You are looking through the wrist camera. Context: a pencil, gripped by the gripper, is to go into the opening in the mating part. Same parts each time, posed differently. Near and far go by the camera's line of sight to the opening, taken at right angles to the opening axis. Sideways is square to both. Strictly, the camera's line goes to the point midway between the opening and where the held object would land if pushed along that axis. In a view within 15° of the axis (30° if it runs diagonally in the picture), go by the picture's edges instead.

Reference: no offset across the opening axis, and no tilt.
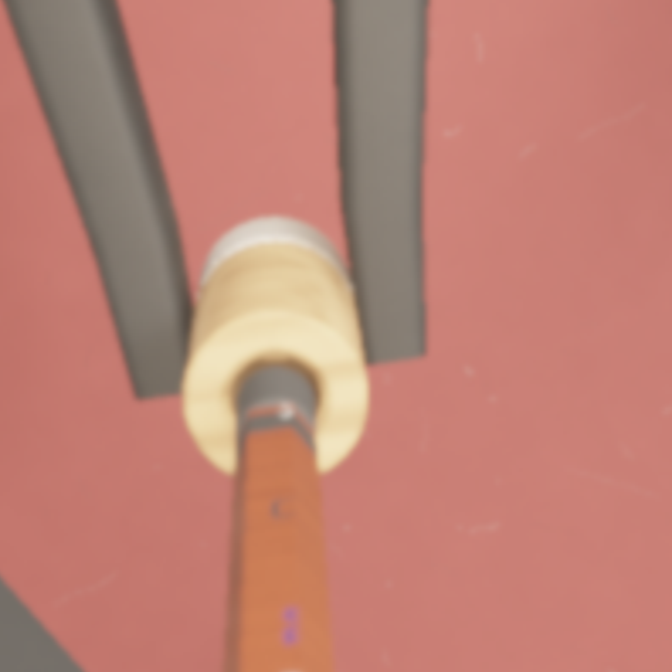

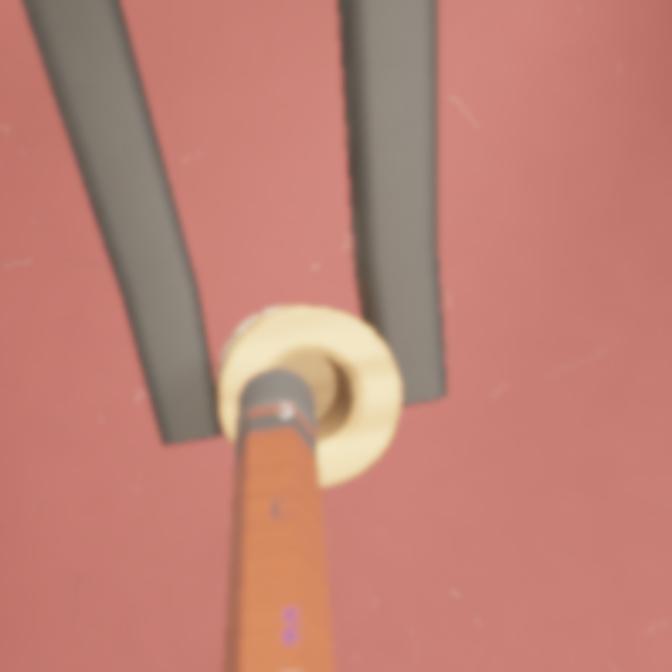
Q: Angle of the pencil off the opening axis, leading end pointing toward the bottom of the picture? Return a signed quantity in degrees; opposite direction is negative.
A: -16
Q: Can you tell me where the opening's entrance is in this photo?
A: (310, 399)
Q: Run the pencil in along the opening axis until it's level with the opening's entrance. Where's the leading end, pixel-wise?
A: (274, 400)
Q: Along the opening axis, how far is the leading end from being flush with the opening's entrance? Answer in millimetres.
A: Hard to tell when looking along the axis: probably 0 to 16 mm. A side view would help.

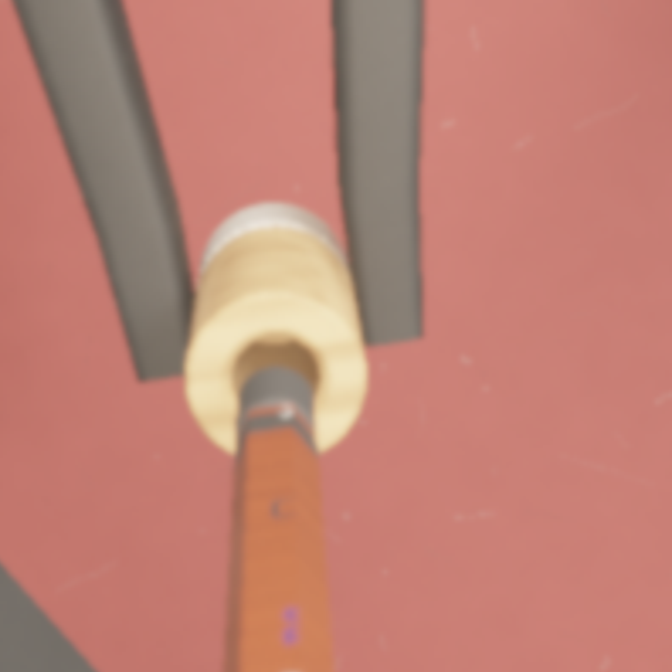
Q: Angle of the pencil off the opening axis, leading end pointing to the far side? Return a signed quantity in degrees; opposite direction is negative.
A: 0
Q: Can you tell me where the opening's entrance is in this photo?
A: (275, 381)
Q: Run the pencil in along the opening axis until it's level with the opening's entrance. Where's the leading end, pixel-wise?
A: (275, 387)
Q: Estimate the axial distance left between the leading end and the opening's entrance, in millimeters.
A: 5.4

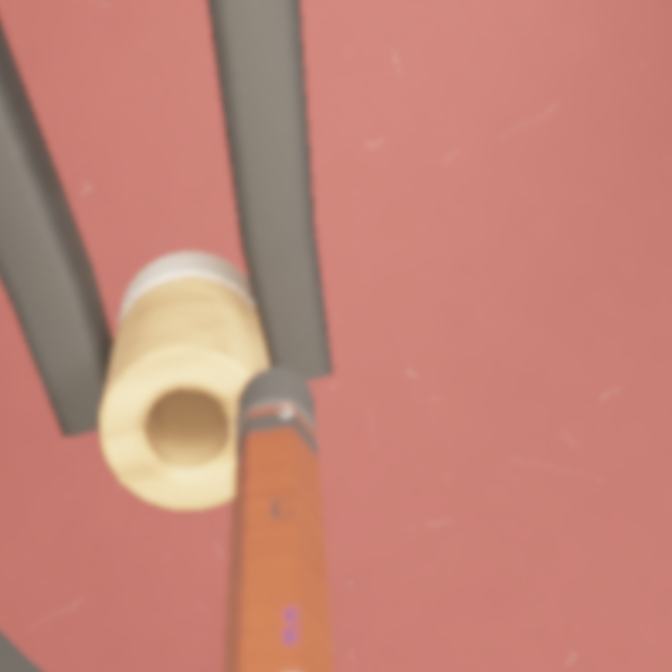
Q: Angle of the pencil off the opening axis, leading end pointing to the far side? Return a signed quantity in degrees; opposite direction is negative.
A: 0
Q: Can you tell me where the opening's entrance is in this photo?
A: (186, 431)
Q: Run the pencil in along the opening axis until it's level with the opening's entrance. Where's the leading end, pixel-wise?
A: (272, 373)
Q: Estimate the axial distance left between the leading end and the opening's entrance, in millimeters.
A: 11.0

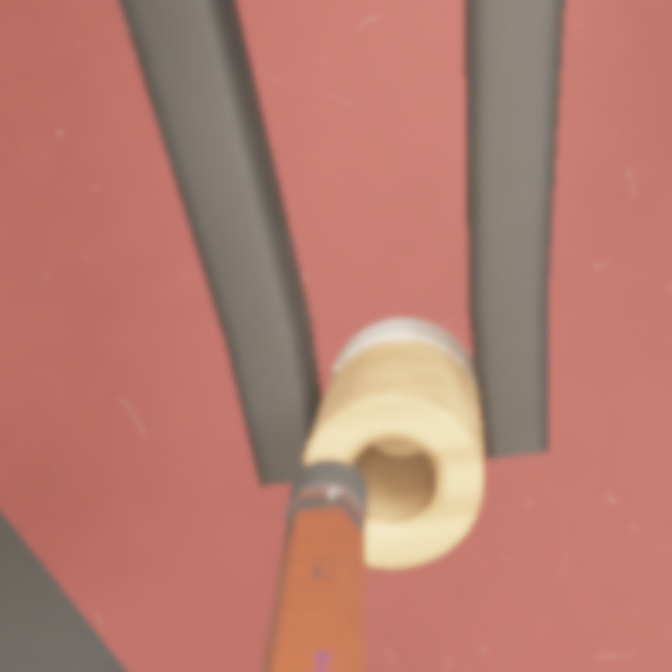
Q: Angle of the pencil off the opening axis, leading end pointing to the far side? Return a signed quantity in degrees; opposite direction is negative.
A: 1
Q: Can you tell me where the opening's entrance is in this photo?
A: (391, 484)
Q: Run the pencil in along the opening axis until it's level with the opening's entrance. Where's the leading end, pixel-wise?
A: (329, 489)
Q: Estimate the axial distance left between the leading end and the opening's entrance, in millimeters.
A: 1.4

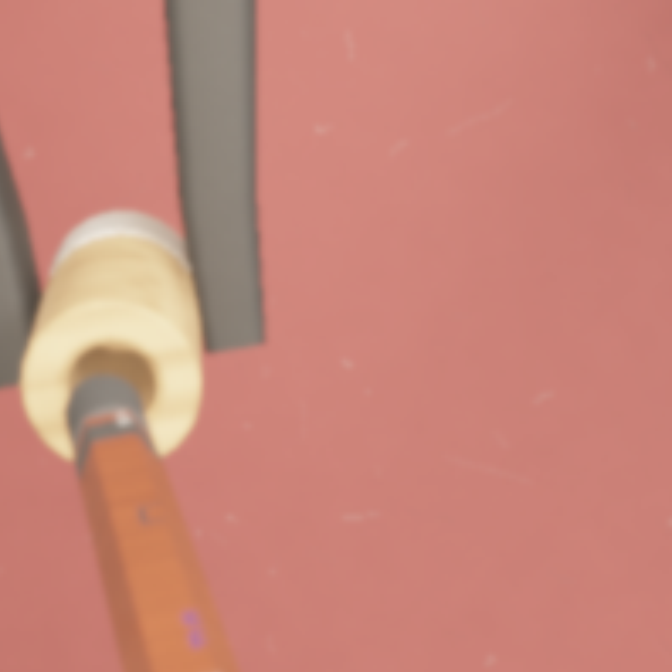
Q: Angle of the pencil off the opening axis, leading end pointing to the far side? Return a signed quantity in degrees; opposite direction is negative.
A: 2
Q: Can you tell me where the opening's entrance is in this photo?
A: (111, 388)
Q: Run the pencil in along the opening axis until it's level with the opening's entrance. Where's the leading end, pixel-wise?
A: (105, 387)
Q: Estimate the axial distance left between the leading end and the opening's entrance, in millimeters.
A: 8.3

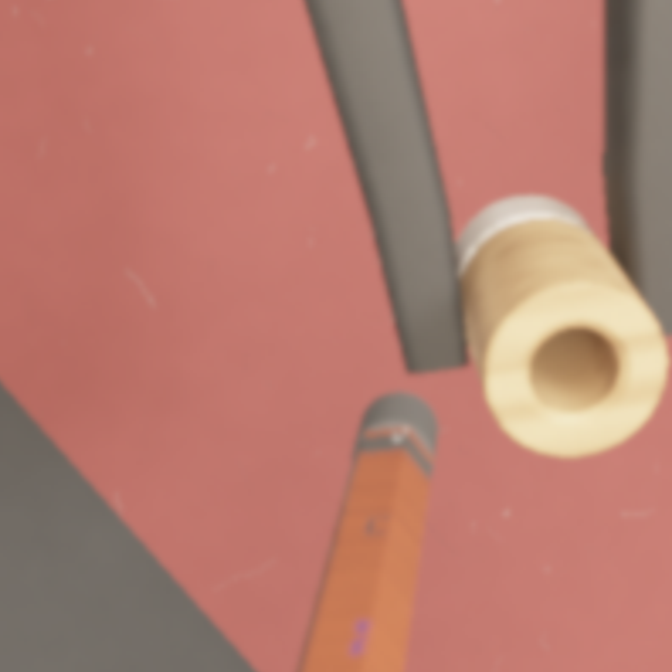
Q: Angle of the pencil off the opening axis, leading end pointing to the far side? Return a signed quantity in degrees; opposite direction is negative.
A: 4
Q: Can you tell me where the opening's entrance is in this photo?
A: (575, 373)
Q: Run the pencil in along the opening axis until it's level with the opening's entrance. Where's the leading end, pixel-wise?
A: (396, 410)
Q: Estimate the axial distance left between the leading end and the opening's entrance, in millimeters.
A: 6.0

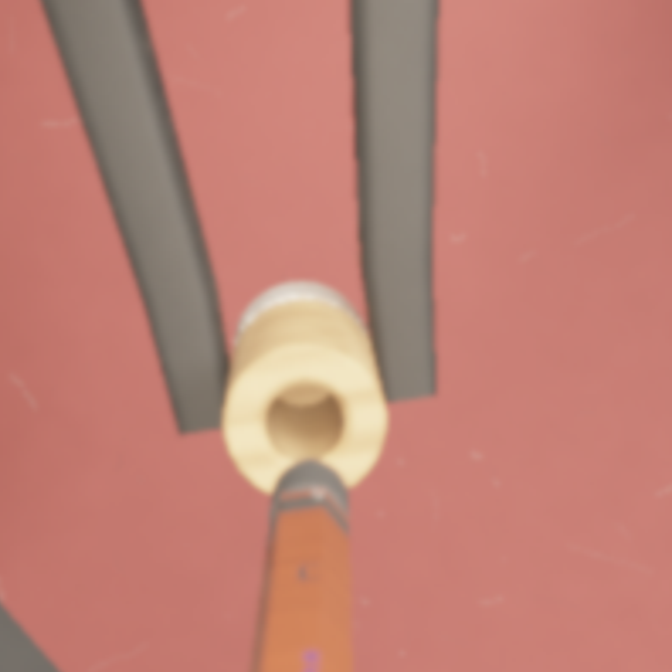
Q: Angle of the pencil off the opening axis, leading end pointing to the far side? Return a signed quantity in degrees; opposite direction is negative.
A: 1
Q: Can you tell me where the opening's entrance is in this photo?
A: (304, 425)
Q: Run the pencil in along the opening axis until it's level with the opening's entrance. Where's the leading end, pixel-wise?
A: (307, 435)
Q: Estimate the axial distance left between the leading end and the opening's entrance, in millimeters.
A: 27.3
